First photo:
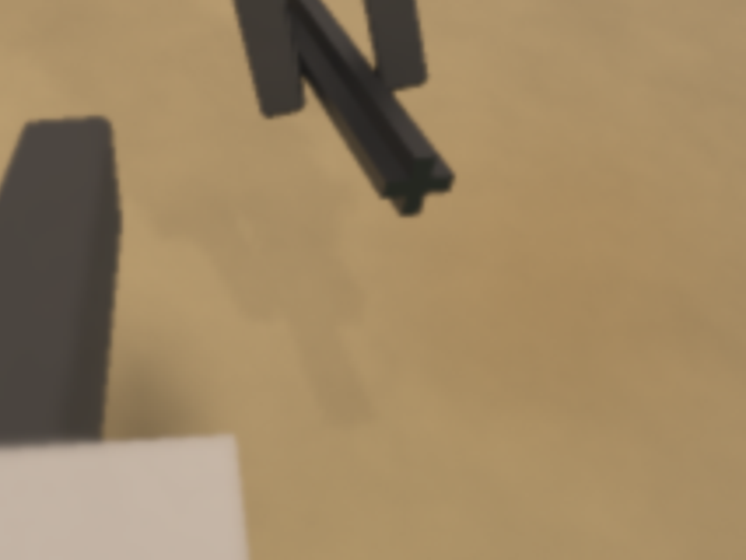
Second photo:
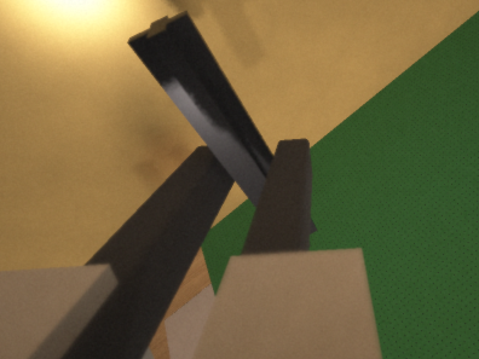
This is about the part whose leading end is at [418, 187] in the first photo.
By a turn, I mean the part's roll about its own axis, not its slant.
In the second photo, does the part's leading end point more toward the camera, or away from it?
Away
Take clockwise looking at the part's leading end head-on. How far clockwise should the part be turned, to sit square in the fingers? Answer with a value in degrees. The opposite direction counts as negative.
-20
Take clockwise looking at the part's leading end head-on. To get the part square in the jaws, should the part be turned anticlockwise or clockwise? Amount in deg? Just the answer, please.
20 degrees anticlockwise
